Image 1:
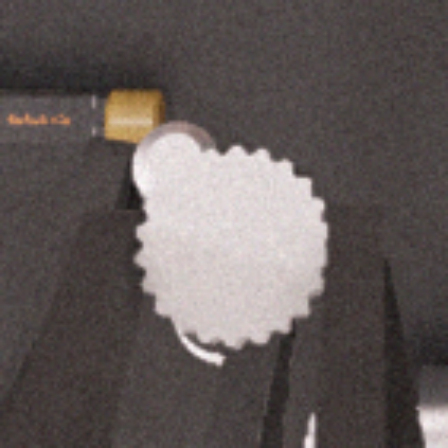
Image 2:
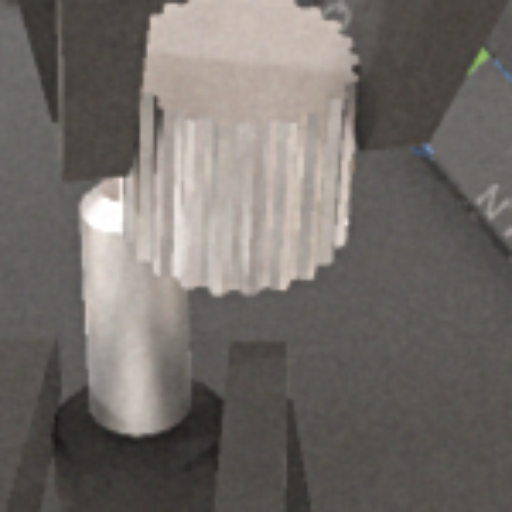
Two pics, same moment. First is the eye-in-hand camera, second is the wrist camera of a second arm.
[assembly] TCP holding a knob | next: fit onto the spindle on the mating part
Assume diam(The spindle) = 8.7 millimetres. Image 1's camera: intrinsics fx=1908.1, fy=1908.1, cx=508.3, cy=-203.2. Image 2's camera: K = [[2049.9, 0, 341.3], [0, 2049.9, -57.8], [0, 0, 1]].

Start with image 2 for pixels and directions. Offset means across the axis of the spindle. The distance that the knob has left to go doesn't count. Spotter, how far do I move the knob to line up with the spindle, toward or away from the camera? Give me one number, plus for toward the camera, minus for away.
-9.2 mm
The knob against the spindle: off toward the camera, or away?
toward the camera
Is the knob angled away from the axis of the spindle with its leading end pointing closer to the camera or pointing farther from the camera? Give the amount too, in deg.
8° farther
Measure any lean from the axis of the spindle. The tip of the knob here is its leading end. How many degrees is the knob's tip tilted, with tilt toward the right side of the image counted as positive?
-3°
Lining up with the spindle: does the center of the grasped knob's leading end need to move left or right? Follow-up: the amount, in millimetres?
8.1 mm left
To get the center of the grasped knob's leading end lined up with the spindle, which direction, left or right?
left
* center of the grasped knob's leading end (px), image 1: (240, 254)
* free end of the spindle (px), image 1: (174, 159)
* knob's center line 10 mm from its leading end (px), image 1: (236, 248)
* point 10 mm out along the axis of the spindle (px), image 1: (165, 134)
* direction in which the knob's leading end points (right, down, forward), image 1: [-0.10, 0.28, 0.95]
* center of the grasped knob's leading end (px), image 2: (234, 220)
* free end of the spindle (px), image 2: (132, 187)
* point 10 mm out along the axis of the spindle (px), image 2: (128, 79)
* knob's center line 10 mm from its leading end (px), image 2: (239, 116)
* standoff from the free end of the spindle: 2.1 mm
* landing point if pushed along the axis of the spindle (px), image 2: (235, 243)
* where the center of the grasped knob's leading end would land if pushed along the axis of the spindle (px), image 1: (241, 258)
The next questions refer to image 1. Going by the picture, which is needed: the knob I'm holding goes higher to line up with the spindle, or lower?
higher
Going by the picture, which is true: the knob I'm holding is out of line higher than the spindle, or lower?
lower
